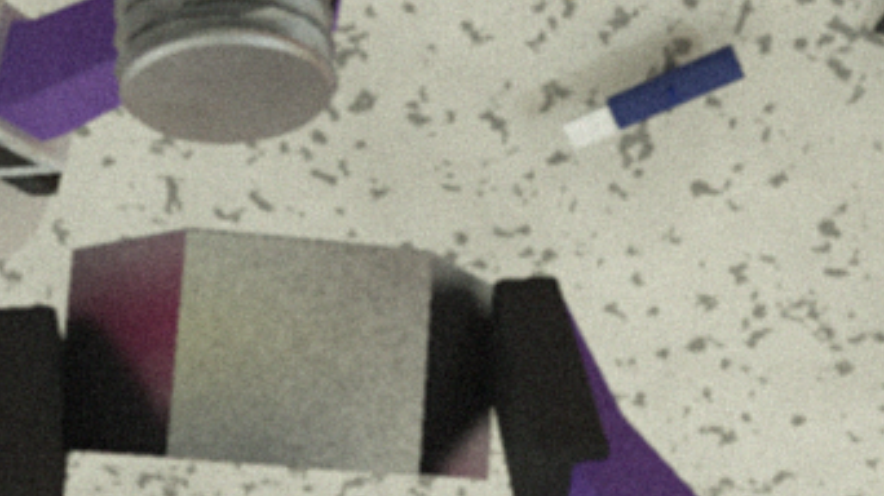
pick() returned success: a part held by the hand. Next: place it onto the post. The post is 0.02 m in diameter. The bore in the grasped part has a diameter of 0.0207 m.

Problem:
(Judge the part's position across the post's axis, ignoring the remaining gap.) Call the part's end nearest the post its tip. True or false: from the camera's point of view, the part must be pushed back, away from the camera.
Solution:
False

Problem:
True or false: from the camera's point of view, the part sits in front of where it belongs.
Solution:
False

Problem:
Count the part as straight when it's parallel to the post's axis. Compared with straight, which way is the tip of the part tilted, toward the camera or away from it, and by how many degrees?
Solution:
Toward the camera, 14°

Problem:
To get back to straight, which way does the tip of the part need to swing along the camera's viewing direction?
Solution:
Away from the camera

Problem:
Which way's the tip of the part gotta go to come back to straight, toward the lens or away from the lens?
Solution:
Away

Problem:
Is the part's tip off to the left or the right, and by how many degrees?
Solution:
The right, 8°

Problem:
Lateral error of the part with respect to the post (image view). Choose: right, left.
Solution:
Right

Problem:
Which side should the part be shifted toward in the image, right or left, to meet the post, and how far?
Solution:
Left, 4.6 mm

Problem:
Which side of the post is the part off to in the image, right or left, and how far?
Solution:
Right, 4.6 mm
